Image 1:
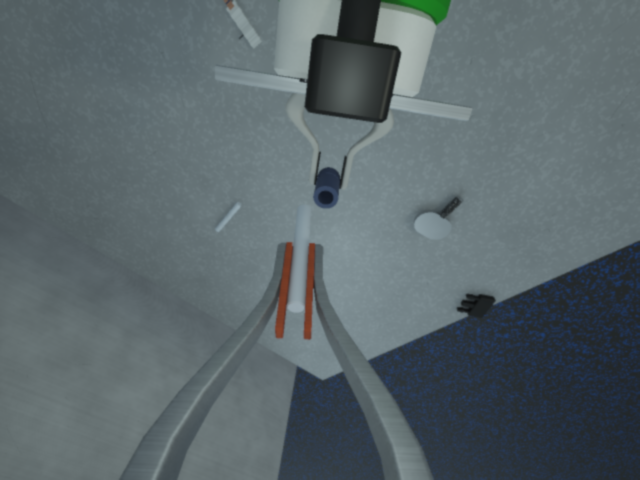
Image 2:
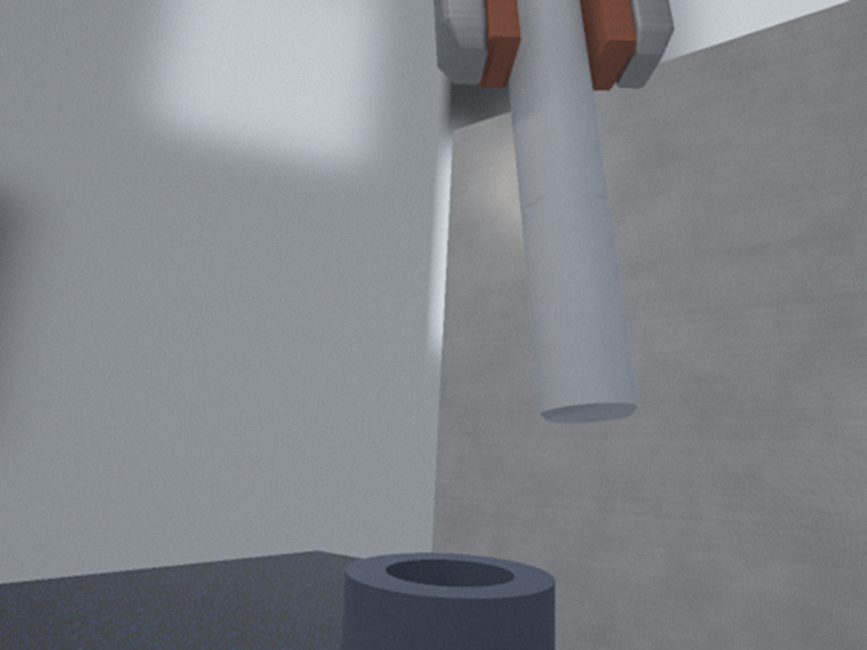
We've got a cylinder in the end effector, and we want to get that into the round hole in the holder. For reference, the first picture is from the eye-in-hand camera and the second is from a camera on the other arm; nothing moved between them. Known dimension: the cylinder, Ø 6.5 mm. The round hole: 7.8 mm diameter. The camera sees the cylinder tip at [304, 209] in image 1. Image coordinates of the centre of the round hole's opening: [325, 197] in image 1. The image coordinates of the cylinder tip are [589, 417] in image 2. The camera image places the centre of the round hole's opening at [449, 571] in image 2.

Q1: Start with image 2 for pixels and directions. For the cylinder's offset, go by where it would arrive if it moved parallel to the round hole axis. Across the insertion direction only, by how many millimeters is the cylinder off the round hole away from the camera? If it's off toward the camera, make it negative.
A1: +4.1 mm
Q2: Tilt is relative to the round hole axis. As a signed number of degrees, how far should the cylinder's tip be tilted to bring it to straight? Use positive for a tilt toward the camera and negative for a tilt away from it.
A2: -5°
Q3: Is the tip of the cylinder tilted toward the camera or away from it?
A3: toward
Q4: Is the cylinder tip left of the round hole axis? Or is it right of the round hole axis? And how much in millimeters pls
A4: 8.6 mm right
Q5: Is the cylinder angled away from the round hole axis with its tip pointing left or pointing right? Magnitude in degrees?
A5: 6 deg right
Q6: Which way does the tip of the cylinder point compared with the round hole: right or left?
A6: Right
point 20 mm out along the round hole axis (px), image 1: [322, 219]
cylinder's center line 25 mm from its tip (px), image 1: [301, 246]
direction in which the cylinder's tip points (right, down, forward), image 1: [0.03, -0.68, 0.73]
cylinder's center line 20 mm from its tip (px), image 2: [558, 158]
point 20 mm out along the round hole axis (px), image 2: [461, 252]
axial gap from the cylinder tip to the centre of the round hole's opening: 9.7 mm
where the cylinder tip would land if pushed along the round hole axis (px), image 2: [590, 569]
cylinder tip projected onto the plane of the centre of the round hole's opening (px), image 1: [306, 199]
